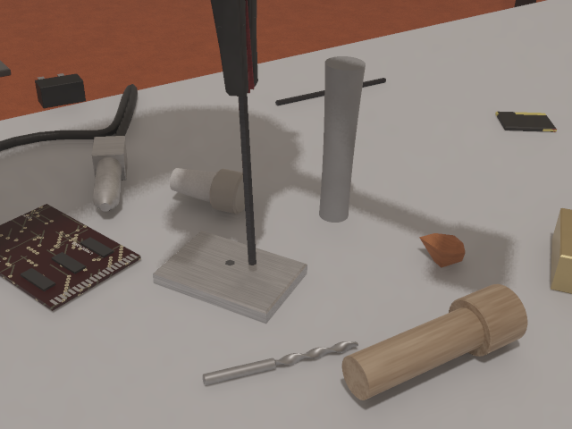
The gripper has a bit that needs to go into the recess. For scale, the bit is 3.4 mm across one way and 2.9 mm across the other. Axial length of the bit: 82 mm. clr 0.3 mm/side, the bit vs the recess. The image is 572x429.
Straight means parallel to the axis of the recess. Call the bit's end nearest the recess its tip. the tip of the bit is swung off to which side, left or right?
right

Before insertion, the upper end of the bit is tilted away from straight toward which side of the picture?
Left

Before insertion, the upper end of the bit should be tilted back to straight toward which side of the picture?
Right

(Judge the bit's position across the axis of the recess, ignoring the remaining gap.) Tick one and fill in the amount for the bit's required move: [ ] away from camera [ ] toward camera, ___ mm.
Away from camera, 5.7 mm

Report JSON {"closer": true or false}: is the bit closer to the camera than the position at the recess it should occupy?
{"closer": true}

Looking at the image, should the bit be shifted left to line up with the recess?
Yes

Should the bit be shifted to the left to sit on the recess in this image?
Yes

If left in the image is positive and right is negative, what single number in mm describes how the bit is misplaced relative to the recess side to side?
-8.6 mm

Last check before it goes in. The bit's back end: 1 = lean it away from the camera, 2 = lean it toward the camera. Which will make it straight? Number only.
2

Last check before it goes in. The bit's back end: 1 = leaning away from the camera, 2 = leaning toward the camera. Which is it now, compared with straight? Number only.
1

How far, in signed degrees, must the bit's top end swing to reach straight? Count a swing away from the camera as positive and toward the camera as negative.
-2°
